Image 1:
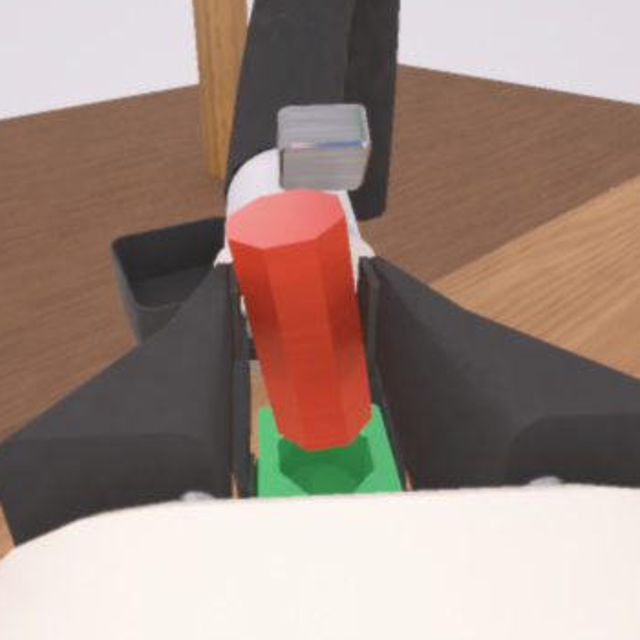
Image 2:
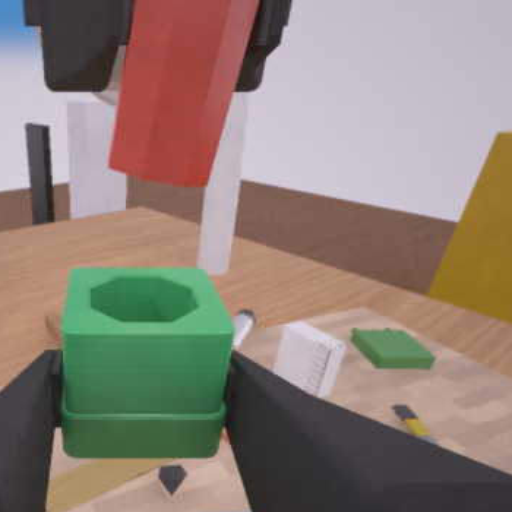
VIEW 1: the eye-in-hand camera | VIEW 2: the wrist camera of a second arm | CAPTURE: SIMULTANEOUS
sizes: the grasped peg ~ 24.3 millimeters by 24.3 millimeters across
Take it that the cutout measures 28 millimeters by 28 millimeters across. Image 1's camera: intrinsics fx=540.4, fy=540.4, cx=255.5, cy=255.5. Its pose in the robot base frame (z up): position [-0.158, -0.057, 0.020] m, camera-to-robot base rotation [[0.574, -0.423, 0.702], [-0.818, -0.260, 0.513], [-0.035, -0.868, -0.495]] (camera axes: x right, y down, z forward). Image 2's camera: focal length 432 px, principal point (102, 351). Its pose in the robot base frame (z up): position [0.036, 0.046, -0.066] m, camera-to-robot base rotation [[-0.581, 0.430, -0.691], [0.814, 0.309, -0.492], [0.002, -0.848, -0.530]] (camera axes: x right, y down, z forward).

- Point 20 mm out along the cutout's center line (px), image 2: (146, 219)
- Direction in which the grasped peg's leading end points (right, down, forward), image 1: [0.20, 0.85, 0.50]
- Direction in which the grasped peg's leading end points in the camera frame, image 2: [-0.17, 0.84, 0.51]
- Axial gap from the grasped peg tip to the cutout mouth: 28.5 mm
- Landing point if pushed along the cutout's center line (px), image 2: (149, 280)
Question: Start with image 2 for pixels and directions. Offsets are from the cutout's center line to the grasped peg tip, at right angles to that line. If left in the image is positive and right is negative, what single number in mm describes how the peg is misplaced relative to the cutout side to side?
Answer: -1.6 mm
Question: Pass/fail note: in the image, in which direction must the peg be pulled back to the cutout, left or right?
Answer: Left
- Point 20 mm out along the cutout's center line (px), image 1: (326, 404)
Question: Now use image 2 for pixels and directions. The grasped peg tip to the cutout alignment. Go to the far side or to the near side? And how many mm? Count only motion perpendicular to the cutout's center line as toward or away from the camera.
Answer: 10.7 mm to the near side
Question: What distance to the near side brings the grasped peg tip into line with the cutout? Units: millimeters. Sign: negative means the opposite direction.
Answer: 10.7
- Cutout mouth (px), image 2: (142, 295)
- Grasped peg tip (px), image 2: (155, 173)
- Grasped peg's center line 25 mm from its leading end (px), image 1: (307, 336)
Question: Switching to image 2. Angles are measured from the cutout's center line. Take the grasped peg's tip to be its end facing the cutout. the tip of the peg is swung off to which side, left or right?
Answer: left
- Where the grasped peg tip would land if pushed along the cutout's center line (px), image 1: (319, 482)
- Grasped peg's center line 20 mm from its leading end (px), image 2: (176, 80)
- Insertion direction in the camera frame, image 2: [0.00, 0.84, 0.54]
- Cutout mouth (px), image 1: (324, 453)
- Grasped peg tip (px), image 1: (322, 410)
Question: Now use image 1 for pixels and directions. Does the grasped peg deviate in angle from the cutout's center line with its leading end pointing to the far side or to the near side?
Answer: Far side
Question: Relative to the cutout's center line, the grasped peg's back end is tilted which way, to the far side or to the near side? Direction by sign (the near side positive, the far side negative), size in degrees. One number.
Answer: 2.5
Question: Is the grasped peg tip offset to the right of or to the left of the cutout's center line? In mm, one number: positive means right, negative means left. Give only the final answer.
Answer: -1.2
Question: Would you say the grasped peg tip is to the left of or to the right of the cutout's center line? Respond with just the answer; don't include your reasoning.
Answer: Left
